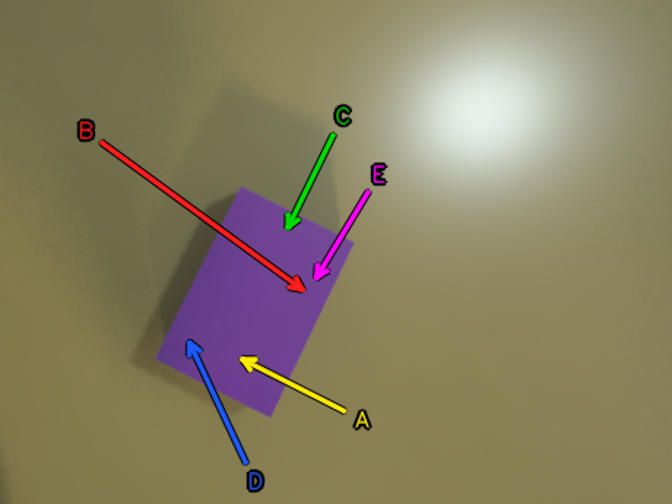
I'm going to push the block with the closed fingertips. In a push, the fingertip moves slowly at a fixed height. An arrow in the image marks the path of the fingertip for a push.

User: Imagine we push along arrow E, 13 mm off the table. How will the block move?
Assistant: It slides, and turns clockwise by about 15° (seen from above).
